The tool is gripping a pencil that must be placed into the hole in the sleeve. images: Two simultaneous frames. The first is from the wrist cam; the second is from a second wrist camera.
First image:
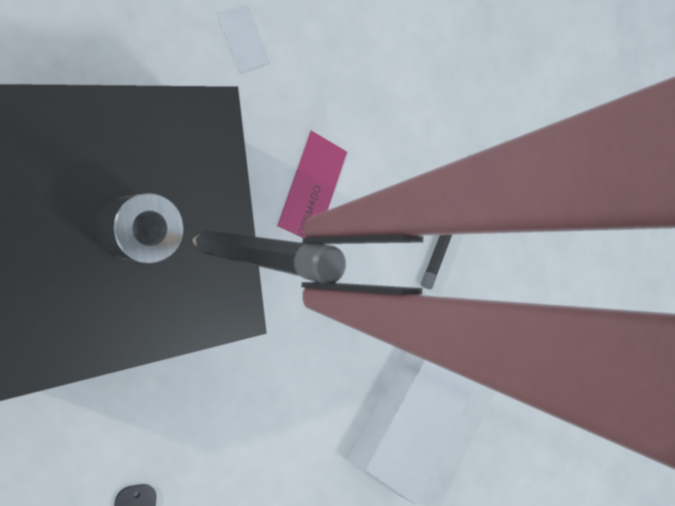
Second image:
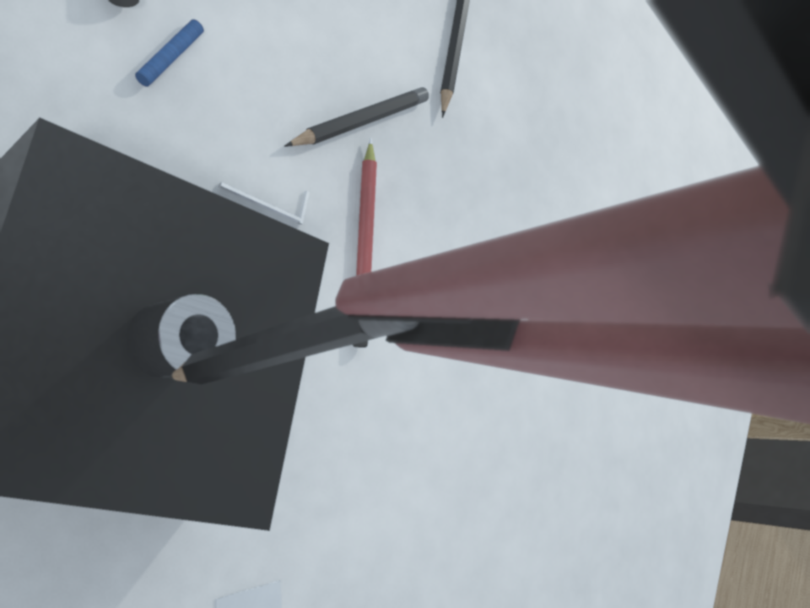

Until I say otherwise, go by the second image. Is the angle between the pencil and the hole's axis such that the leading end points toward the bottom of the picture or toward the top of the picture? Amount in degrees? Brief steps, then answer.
Leading end at (170, 377)
50 mm back along its center line: (243, 355)
If it were straight, that would be at (243, 373)
The difference has a component of 18.4 px toward the top of the picture
At about 3.54 px/mm, that's 18.4 / 3.54 = 5.2 mm
Its tail end leans asin(5.2 / 50) = 6° that way, so its leading end points toward the bottom of the picture
=> Down, 6°
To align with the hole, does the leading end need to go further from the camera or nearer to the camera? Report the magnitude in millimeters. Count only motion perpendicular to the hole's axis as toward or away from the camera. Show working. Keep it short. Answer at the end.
The second image: leading end at (170, 377), hole at (199, 335)
The first image: leading end at (193, 239), hole at (150, 228)
Let g be the gap along the axis, d the offset away from the second image's camera, and s the offset downward in the second image
s ≈ 13.4 mm
In the second image it looks -10.9 mm out along the axis: 0.43 g + 0.9 d - 0.05 s = -10.9
In the first image it looks 17.5 mm out along the axis: 0.31 g - 0.44 d + 0.84 s = 17.5
Solving: g = 2.4 mm, d = -12.5 mm
=> Further, 12.5 mm
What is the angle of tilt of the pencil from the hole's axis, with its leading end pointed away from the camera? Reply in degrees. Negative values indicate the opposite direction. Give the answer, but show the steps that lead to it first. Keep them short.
If it were straight, the pencil would be seen about 23° from end-on
It's seen about 24° from end-on
Its tail end leans 24 - 23 = 1° further from the camera, so its leading end points nearer to the camera
=> -1
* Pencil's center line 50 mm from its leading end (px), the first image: (233, 247)
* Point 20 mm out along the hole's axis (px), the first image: (167, 228)
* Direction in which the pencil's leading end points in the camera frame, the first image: [-0.49, -0.07, 0.87]
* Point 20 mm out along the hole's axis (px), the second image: (225, 331)
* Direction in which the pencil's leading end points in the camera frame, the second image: [-0.65, 0.20, 0.74]
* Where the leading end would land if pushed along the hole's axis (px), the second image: (168, 377)
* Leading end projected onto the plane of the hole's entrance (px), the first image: (191, 239)
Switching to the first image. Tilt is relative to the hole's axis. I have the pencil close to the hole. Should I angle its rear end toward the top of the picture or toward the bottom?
Top
